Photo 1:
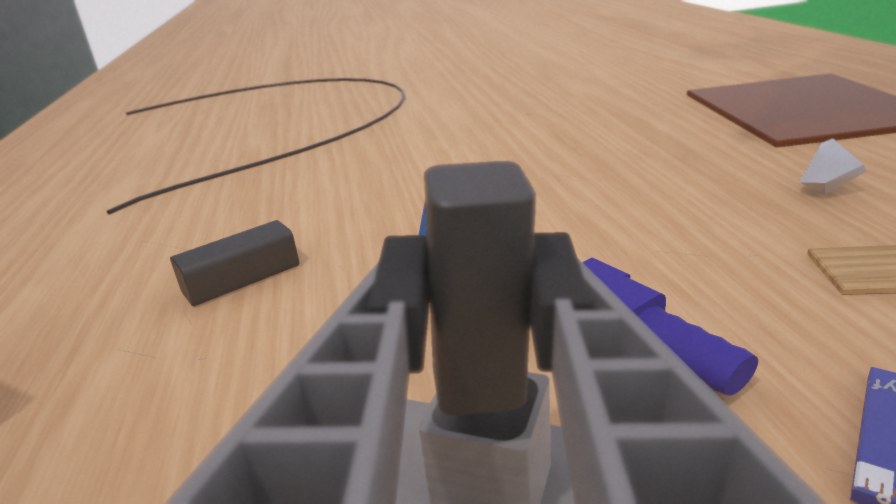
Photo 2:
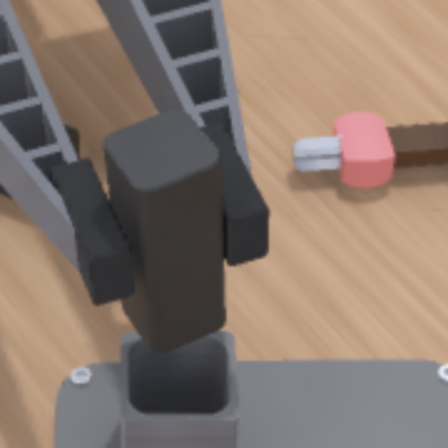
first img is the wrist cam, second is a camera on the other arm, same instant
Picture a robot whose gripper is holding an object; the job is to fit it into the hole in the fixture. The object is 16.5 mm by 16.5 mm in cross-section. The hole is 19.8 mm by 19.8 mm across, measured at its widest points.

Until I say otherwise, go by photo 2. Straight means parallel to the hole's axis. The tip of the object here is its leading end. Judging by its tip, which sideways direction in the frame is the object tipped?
Right
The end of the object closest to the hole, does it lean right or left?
It leans right.
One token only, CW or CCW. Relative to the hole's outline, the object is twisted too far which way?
CCW
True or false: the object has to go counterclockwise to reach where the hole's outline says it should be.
False.
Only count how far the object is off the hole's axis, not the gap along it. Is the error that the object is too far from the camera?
Yes
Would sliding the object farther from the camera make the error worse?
Yes
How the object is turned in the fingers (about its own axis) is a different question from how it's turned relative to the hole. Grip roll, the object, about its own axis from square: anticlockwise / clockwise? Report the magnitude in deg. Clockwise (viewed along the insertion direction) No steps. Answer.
anticlockwise, 8°
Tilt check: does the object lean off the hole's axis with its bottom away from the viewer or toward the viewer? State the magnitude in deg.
away, 1°
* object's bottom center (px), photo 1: (478, 384)
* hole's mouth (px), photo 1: (486, 401)
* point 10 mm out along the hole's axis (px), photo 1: (483, 364)
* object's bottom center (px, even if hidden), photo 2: (173, 314)
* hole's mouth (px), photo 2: (178, 375)
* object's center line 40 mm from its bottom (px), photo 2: (162, 158)
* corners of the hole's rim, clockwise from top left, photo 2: (127, 337), (227, 336), (231, 414), (128, 415)
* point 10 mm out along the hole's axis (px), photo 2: (179, 341)
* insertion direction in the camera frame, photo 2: [-0.01, 0.61, 0.79]
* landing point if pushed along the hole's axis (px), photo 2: (172, 350)
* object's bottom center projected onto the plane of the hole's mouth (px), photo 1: (481, 424)
